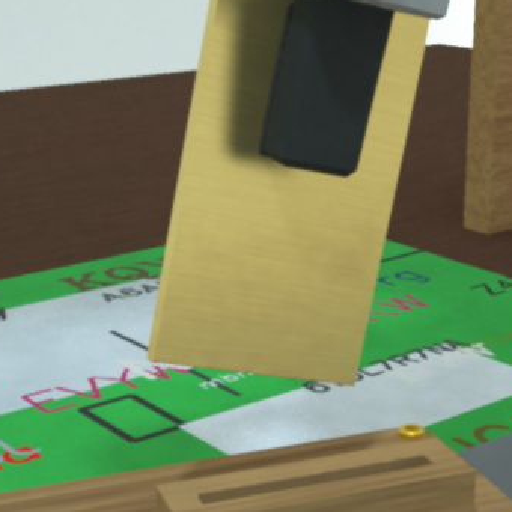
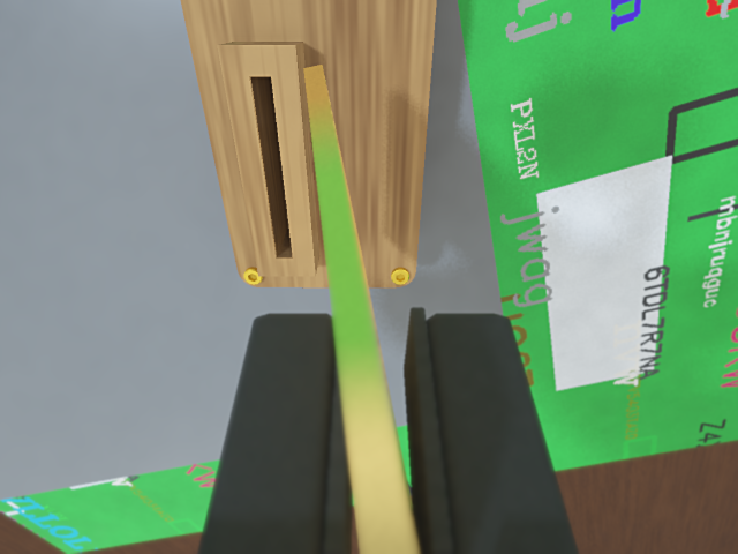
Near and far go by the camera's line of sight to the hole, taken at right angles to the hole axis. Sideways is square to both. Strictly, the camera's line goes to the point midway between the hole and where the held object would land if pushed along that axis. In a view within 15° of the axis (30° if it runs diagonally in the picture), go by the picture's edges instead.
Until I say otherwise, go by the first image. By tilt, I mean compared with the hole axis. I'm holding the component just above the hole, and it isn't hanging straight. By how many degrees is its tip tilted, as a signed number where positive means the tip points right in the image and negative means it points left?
-12°

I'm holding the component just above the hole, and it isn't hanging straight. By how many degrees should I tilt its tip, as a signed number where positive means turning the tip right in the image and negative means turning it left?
12°

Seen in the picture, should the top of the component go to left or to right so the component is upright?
left

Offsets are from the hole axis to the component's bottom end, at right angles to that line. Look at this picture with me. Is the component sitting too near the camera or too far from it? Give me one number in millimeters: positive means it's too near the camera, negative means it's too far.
-15.3 mm

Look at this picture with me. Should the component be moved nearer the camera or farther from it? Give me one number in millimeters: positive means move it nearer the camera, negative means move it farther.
+15.3 mm

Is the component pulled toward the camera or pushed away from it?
pushed

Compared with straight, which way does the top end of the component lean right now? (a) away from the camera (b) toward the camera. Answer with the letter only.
a

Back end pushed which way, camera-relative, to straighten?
Toward the camera.

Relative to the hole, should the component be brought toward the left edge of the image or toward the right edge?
It should be brought toward the right edge.
